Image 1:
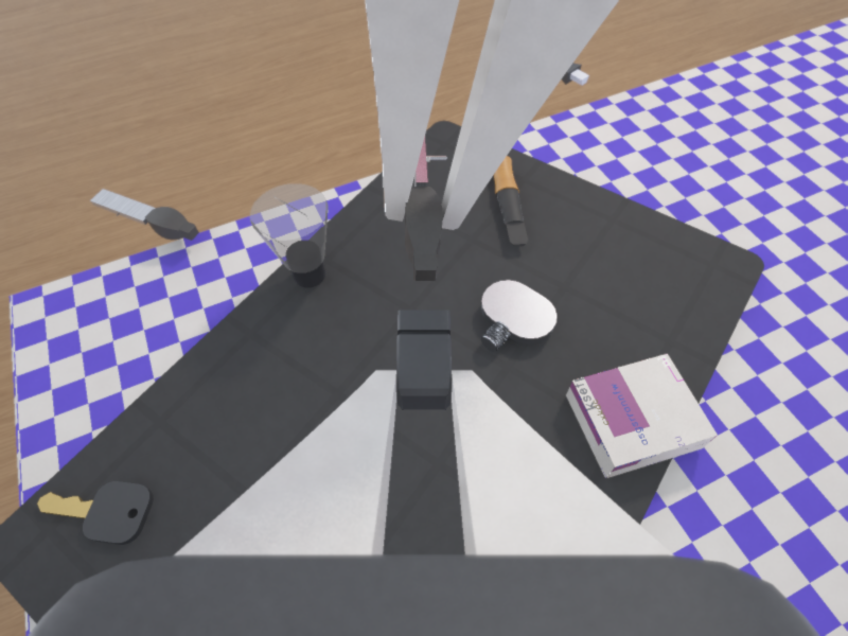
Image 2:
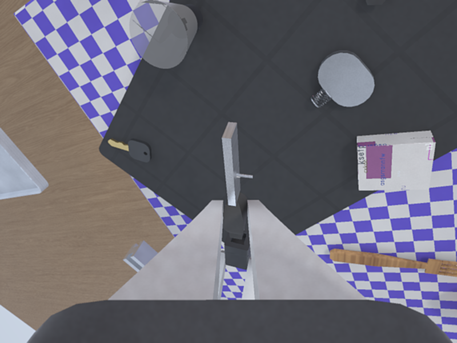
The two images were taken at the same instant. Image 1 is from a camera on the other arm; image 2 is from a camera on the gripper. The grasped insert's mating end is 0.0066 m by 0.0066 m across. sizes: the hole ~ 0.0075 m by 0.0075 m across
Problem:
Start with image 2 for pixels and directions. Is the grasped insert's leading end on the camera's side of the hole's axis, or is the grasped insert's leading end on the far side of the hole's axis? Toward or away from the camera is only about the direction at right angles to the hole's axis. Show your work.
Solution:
Image 2: tip at (237, 234), hole at (238, 237)
Image 1: tip at (425, 275), hole at (424, 321)
Let g be the gap along the axis, d the offset away from image 2's camera, and s the offset to the right in image 2
s ≈ -1.0 mm
In image 2 it looks 1.7 mm out along the axis: 0.54 g + 0.84 d = 1.7
In image 1 it looks 13.1 mm out along the axis: 0.89 g - 0.44 d - 0.11 s = 13.1
Solving: g = 11.8 mm, d = -5.6 mm
So: Camera's side
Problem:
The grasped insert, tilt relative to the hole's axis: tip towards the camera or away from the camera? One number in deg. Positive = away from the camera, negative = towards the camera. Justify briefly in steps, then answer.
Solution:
If it were straight, the grasped insert would be seen about 34° from end-on
It's seen about 34° from end-on
Its rear end leans 34 - 34 = 0°
So: 0
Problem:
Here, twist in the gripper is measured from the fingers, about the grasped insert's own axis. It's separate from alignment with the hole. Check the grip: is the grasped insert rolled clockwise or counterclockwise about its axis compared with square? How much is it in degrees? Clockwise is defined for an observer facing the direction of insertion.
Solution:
Clockwise, 13°
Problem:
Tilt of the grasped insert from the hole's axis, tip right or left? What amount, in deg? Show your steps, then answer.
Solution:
Tip at (237, 234)
50 mm back along its center line: (232, 165)
If it were straight, that would be at (236, 166)
The difference has a component of 4.8 px left
At about 2.39 px/mm, that's 4.8 / 2.39 = 2.0 mm
Its rear end leans asin(2.0 / 50) = 2° that way, so its tip points right
So: Right, 2°
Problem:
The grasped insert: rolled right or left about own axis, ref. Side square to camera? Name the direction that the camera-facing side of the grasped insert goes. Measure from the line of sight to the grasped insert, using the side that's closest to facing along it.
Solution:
Left
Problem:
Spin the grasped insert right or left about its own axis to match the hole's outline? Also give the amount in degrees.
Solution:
Left, 2°
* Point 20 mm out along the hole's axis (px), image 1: (424, 262)
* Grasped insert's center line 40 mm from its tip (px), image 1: (420, 169)
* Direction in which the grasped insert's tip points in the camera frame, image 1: [0.04, 0.88, -0.47]
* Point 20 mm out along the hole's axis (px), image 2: (238, 216)
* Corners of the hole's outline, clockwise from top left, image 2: (234, 230), (246, 233), (243, 244), (230, 241)
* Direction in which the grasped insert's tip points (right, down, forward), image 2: [0.06, 0.72, 0.69]
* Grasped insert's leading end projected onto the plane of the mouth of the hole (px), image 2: (237, 246)
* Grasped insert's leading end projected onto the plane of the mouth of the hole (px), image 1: (425, 312)
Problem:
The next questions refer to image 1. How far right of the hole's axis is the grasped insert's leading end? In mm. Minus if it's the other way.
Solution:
0.5
